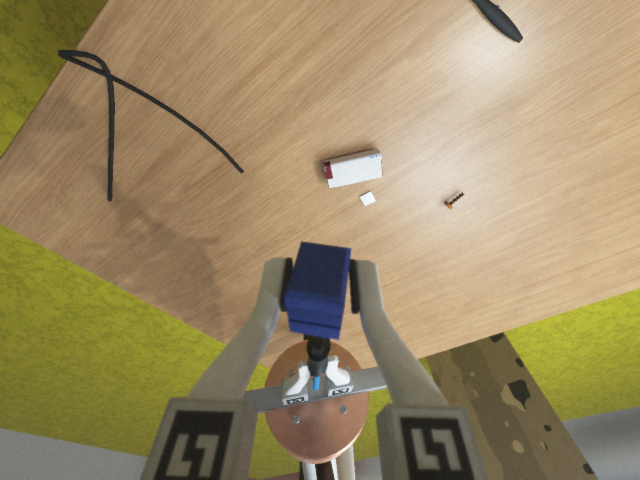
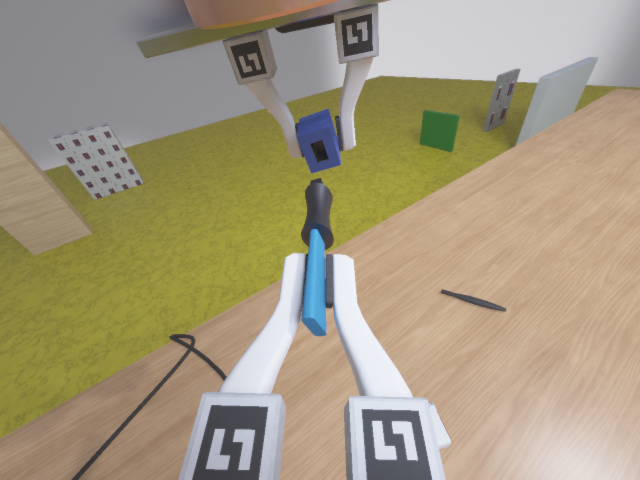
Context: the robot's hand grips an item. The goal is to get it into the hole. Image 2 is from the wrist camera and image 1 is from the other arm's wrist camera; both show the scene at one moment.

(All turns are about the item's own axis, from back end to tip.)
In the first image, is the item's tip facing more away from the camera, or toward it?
Toward
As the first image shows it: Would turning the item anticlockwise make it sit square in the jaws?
Yes
